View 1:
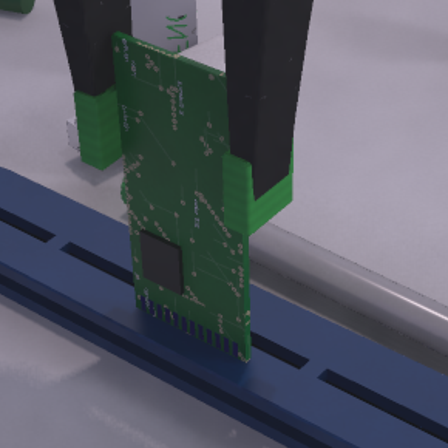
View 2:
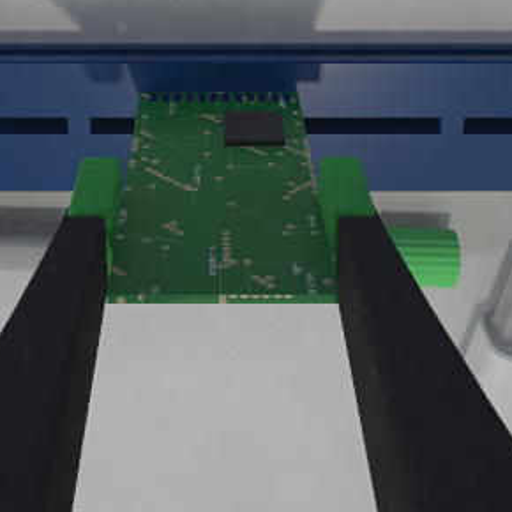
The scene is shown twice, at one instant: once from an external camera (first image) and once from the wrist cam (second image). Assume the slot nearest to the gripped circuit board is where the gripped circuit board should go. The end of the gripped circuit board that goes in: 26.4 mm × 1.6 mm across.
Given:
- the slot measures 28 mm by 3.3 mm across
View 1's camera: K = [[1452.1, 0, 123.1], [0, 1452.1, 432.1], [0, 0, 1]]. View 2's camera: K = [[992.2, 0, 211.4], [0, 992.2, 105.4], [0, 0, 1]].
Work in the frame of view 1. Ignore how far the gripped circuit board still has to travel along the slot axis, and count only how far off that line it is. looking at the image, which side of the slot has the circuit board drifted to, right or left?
left

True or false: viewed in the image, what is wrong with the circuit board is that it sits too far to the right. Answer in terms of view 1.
False

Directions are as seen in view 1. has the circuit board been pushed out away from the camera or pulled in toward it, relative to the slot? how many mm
pushed out away from the camera, 0.9 mm

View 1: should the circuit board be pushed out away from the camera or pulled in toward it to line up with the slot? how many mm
pulled in toward the camera, 0.9 mm

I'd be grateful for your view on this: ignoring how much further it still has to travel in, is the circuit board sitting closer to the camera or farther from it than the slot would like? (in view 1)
farther
